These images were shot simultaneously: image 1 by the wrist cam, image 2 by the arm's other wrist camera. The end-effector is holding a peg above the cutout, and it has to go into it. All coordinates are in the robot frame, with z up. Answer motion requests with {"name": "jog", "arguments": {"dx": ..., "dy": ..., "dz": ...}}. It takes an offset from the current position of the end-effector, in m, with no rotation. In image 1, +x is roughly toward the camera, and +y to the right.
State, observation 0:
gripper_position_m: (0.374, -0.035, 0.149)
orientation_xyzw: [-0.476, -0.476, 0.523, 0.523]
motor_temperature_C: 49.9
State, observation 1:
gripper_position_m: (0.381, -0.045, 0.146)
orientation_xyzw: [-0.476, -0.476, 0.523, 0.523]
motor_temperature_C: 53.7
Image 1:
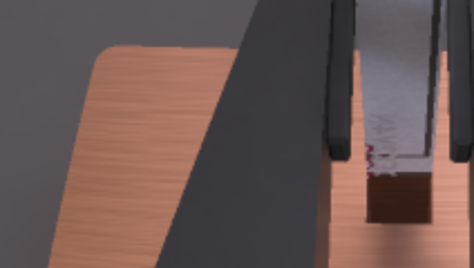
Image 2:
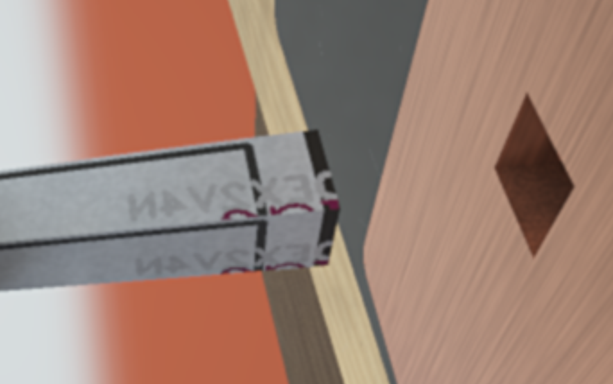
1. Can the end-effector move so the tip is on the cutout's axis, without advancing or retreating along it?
{"name": "jog", "arguments": {"dx": 0.000, "dy": 0.000, "dz": 0.000}}
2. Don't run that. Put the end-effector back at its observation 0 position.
{"name": "jog", "arguments": {"dx": -0.007, "dy": 0.010, "dz": 0.003}}
